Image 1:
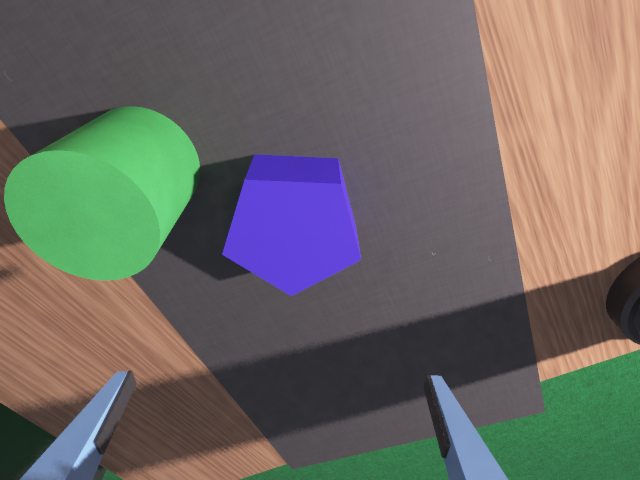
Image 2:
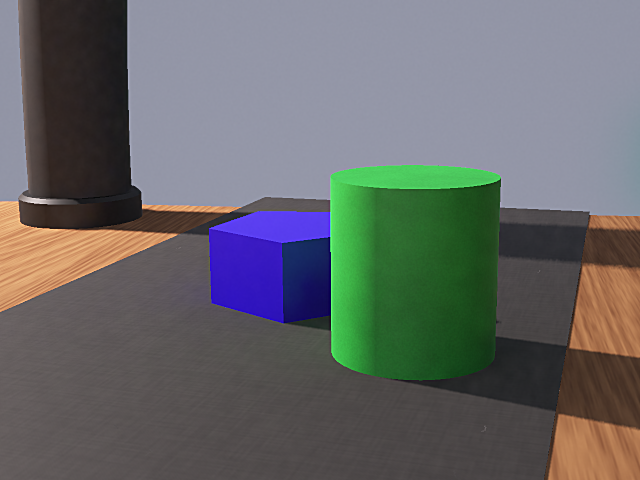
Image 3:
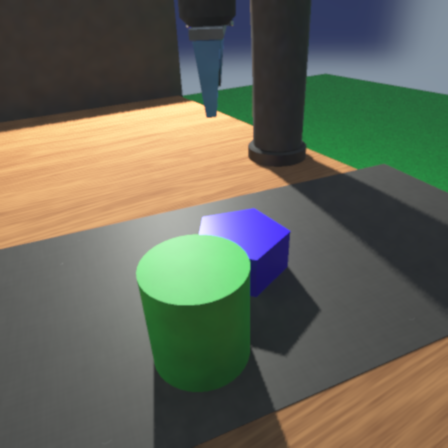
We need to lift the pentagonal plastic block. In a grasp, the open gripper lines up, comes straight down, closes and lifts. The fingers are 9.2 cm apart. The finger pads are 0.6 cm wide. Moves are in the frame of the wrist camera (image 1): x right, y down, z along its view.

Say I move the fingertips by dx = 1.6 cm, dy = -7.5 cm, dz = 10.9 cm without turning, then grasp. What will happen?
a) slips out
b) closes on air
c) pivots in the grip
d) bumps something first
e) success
d
